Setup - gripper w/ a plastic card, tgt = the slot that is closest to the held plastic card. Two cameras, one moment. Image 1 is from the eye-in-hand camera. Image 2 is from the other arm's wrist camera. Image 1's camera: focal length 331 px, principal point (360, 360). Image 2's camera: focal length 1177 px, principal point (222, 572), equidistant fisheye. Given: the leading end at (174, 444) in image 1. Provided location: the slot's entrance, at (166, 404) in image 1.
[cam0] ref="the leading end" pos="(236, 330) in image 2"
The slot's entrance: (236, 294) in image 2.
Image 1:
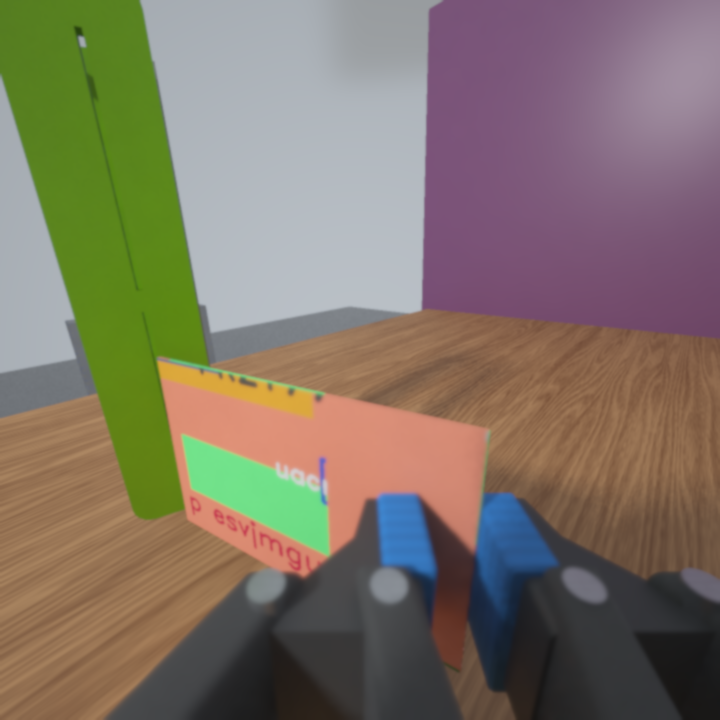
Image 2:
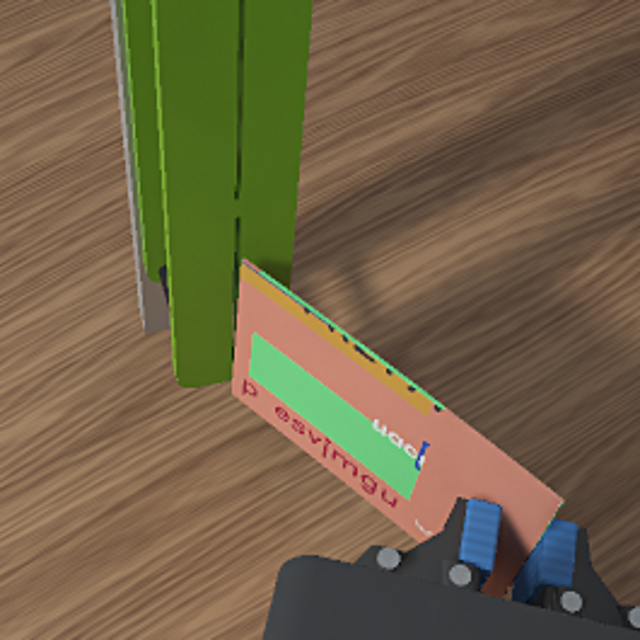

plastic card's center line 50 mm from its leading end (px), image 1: (310, 499)
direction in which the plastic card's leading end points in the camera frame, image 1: [-0.88, -0.14, 0.46]
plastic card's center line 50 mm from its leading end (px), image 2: (402, 457)
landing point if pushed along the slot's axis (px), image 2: (234, 324)
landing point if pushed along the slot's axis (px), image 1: (174, 441)
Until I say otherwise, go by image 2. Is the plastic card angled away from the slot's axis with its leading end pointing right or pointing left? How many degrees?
left, 33°
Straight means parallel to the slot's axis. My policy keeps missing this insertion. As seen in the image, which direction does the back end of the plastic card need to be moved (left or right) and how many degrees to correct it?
Left, 33 degrees
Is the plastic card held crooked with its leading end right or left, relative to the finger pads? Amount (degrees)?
left, 61°
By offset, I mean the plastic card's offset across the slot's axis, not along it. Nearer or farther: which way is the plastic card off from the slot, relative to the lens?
Farther
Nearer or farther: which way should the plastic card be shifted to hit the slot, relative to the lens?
Nearer
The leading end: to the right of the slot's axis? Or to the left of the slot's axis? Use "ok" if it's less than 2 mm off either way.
left
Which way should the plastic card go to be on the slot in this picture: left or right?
right
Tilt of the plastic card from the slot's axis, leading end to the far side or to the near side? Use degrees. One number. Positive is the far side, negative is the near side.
-8
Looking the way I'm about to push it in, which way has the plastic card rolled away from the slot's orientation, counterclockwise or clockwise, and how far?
Clockwise, 2°.
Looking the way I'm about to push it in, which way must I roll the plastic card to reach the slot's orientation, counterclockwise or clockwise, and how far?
Counterclockwise, 2°.
